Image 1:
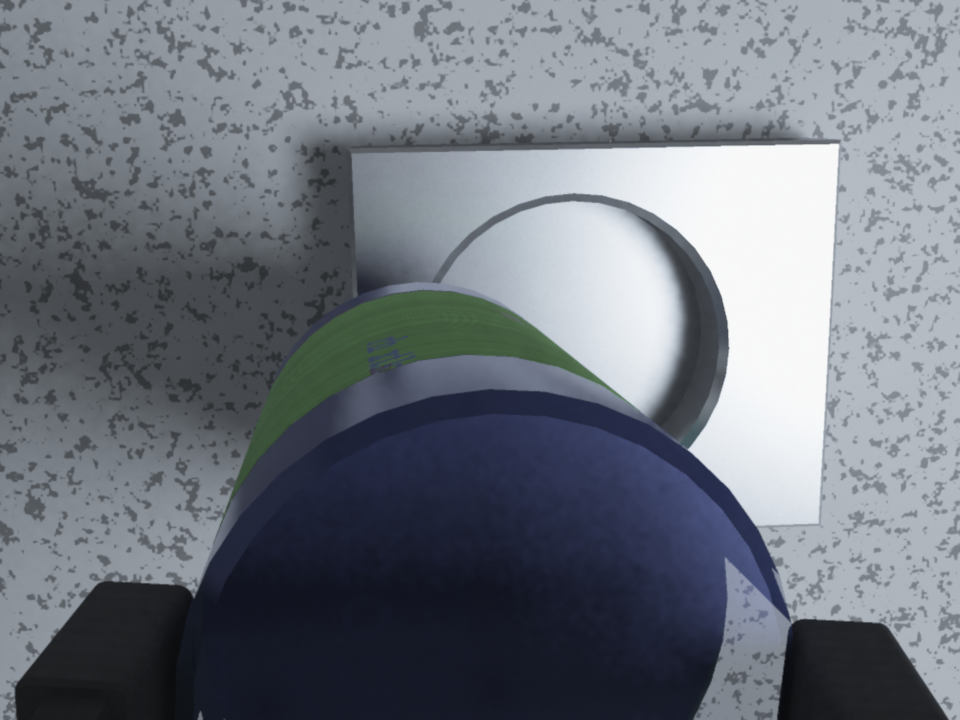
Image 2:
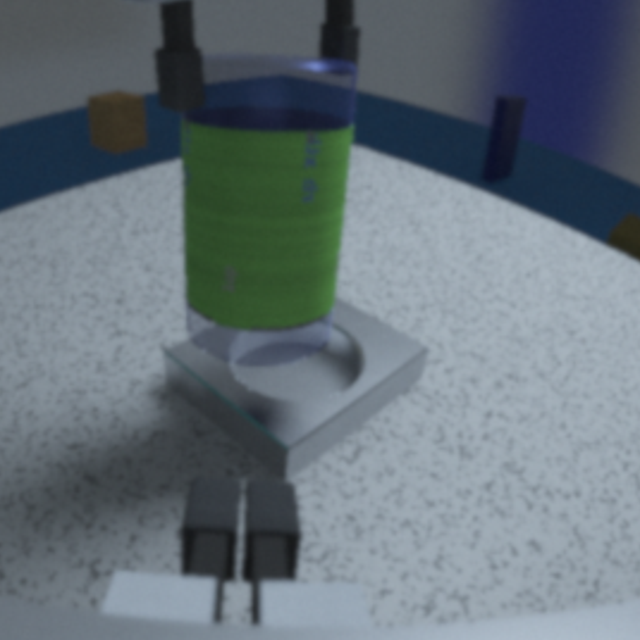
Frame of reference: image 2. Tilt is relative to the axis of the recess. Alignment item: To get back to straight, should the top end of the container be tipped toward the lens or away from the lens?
The top end should be tipped 5° toward the lens.
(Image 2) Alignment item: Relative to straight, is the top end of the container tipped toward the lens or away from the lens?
The top end is tipped 5° away from the lens.
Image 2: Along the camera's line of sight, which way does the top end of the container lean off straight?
Away from the camera
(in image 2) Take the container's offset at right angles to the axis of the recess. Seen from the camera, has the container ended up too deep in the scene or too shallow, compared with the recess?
Too shallow
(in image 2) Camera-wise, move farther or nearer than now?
Farther
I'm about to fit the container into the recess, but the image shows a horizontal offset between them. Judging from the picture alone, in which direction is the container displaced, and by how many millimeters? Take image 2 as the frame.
Left, 18 mm.
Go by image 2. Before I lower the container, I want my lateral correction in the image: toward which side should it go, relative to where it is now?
The right.
